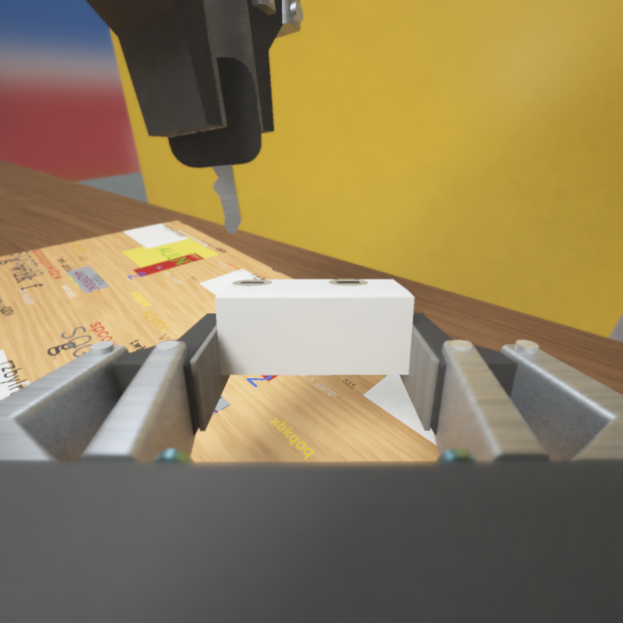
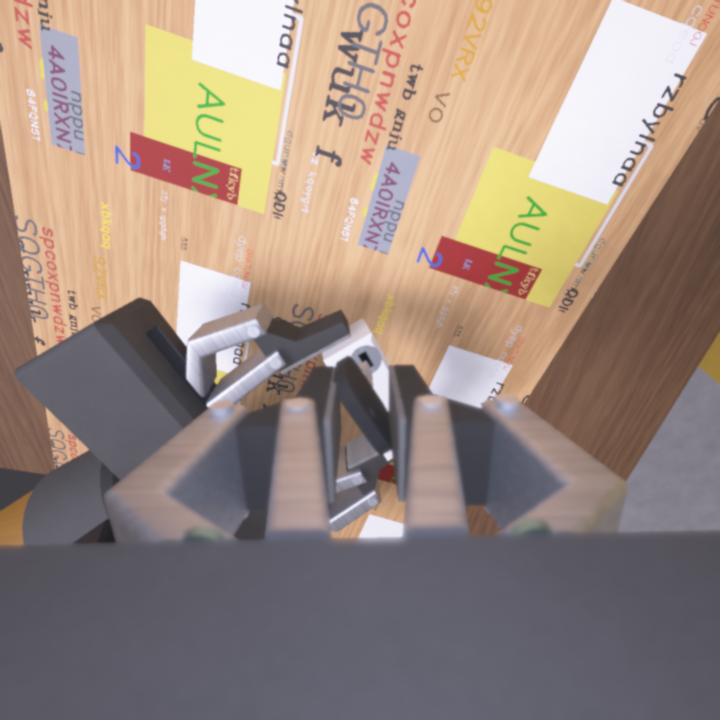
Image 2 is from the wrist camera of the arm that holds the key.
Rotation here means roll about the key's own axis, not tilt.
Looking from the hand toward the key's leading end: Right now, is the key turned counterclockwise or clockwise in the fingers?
counterclockwise
